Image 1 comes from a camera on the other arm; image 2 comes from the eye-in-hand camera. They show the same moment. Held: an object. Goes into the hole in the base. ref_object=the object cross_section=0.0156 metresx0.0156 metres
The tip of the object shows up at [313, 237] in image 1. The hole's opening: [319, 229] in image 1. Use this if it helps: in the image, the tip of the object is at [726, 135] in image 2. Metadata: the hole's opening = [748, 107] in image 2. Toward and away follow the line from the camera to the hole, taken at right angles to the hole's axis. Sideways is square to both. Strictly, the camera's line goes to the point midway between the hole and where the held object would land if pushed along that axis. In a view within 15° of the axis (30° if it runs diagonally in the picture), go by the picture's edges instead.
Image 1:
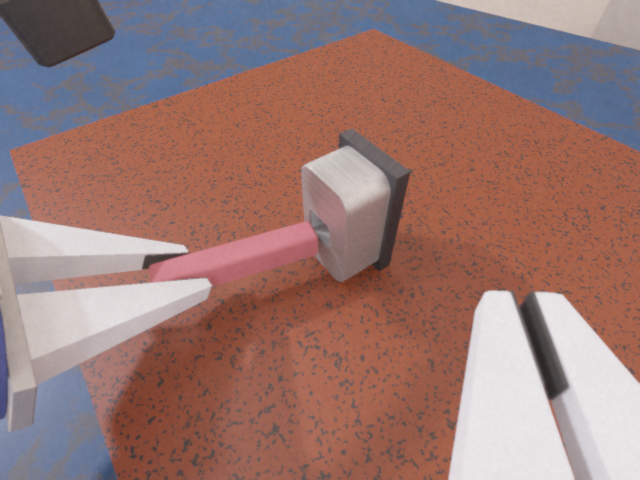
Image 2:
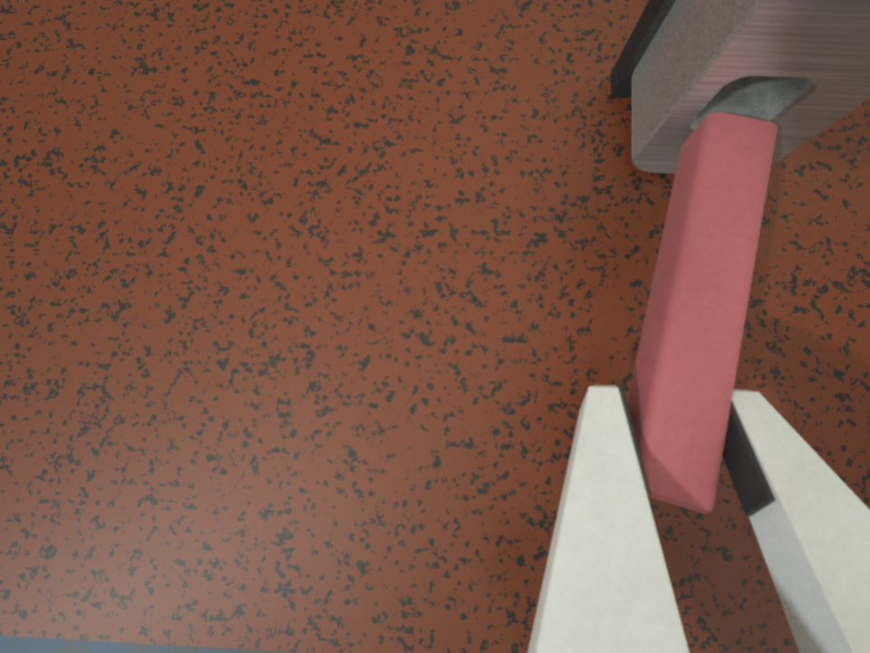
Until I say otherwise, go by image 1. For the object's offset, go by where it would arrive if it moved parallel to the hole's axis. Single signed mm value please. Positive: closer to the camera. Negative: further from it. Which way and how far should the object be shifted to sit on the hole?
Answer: 5.6
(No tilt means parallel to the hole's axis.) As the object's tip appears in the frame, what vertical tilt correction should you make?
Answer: Tip tilted up
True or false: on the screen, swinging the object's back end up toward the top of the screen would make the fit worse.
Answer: True
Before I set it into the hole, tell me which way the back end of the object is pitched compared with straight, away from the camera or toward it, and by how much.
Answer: Away from the camera by 6°
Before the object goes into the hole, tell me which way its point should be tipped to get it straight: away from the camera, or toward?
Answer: Away
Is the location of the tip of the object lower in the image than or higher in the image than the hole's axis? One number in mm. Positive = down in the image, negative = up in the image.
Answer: 2.6
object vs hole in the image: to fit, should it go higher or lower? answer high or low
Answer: high
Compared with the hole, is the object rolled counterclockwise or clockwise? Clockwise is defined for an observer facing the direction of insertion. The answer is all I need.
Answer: counterclockwise
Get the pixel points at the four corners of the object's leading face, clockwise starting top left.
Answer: [309, 221], [318, 236], [318, 253], [309, 237]
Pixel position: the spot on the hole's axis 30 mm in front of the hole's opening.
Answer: [272, 254]
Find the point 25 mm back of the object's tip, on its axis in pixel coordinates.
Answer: [271, 249]
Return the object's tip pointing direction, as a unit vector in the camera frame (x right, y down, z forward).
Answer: [0.92, -0.27, 0.27]
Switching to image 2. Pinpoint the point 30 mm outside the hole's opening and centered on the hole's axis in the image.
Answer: [754, 232]
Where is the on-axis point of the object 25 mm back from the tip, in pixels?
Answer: [708, 228]
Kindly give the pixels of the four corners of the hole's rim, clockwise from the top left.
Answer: [734, 77], [821, 81], [759, 132], [687, 128]
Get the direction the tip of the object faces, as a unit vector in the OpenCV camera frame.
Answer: [0.28, -0.94, 0.17]
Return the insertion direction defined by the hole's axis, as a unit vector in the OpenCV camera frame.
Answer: [0.06, -0.99, 0.14]
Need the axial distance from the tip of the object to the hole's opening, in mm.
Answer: 3.1
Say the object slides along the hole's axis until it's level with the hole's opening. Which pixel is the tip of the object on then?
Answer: [726, 123]
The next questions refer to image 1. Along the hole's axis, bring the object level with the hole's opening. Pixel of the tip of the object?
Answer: [318, 234]
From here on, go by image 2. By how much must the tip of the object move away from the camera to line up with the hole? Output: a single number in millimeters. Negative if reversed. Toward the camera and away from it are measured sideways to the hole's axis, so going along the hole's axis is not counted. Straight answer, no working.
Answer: -4.3
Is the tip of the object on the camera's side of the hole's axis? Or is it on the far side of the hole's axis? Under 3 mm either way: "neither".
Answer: far side
